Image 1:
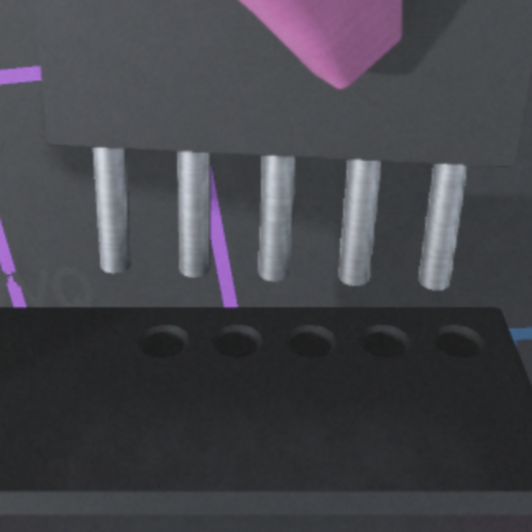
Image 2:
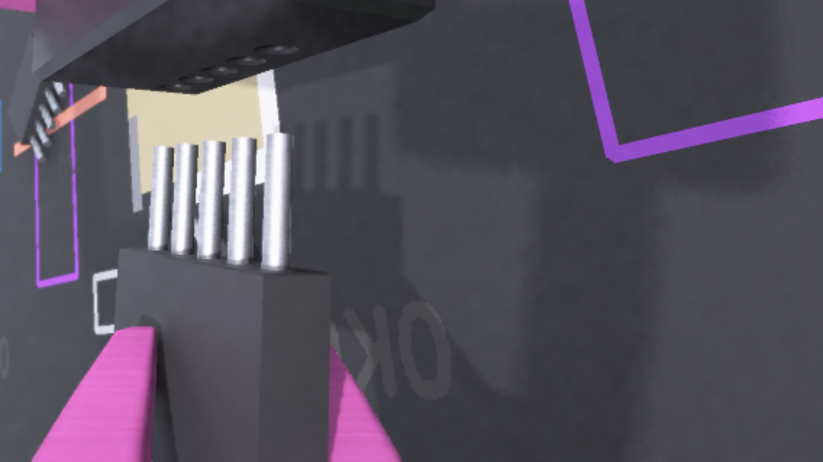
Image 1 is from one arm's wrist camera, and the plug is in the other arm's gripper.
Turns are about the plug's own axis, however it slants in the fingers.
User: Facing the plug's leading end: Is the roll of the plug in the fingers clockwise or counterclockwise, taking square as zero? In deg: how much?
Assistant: counterclockwise, 30°
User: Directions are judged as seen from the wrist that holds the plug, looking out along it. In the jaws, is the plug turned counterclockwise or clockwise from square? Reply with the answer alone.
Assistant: clockwise
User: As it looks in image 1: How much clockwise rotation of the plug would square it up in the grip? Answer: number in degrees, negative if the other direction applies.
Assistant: -30
